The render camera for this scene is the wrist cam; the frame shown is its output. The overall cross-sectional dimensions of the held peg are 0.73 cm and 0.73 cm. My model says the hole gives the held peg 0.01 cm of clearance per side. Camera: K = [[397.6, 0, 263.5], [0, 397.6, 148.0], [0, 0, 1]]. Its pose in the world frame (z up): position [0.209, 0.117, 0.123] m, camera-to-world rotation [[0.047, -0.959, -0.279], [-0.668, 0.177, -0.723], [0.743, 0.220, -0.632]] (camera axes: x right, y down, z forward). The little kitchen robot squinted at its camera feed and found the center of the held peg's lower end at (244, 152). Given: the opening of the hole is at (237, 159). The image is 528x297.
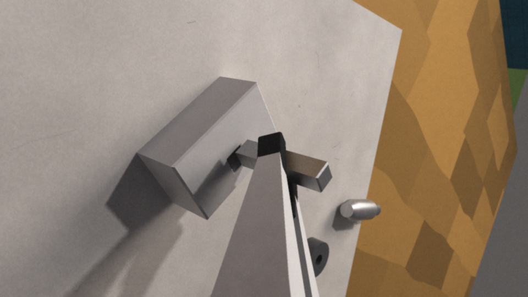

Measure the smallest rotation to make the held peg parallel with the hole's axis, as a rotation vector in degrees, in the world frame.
[0, 0, 0]

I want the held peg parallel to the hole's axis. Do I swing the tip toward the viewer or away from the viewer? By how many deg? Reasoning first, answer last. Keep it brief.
If it were straight, the held peg would be seen about 48° from end-on
It's seen about 48° from end-on
Its back end leans 48 - 48 = 0°
Answer: 0 deg

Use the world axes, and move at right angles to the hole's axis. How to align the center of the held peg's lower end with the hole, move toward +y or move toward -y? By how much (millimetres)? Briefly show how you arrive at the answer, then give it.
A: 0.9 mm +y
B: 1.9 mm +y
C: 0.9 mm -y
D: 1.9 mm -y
Move toward the bottom of the picture ≈ 3.4 mm, along [-0.92, 0.40, 0.00]
Move away from the viewer ≈ -0.6 mm, along [-0.40, -0.92, 0.00]
y: 3.4 × 0.4 + -0.6 × -0.92 = 1.9 mm
Answer: B

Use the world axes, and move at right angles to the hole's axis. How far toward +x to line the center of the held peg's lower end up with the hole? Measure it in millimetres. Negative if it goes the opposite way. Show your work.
Move toward the bottom of the picture ≈ 3.4 mm, along [-0.92, 0.40, 0.00]
Move away from the viewer ≈ -0.6 mm, along [-0.40, -0.92, 0.00]
x: 3.4 × -0.92 + -0.6 × -0.4 = -2.9 mm
Answer: -2.9

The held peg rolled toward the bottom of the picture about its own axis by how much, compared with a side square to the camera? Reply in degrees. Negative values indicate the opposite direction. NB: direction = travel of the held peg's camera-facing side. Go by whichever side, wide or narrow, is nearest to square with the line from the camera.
-34
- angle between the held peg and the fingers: 53 deg
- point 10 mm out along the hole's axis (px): (256, 166)
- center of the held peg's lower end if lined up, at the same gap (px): (240, 160)
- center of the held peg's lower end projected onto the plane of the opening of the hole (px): (240, 151)
